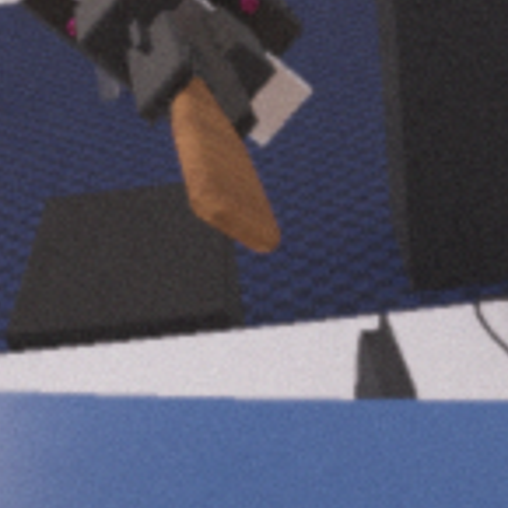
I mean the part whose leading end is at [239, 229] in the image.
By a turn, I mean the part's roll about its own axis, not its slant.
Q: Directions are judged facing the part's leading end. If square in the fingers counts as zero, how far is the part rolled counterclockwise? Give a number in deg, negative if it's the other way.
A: 5
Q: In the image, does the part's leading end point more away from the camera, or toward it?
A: Toward
